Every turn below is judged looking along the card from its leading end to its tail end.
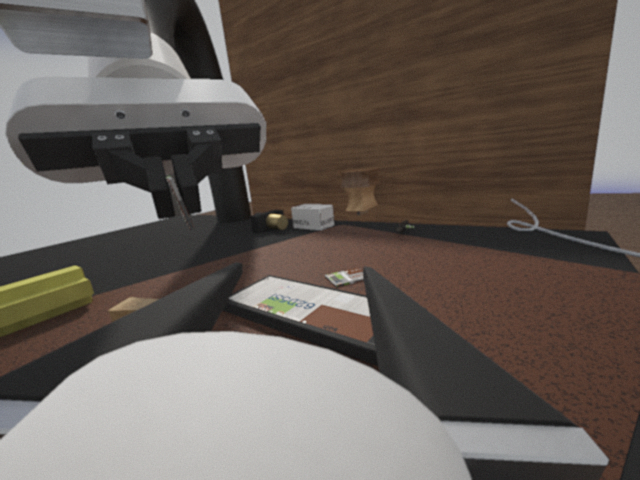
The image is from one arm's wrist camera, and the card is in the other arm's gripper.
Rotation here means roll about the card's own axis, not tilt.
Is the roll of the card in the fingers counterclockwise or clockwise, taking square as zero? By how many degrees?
10.7 deg counterclockwise
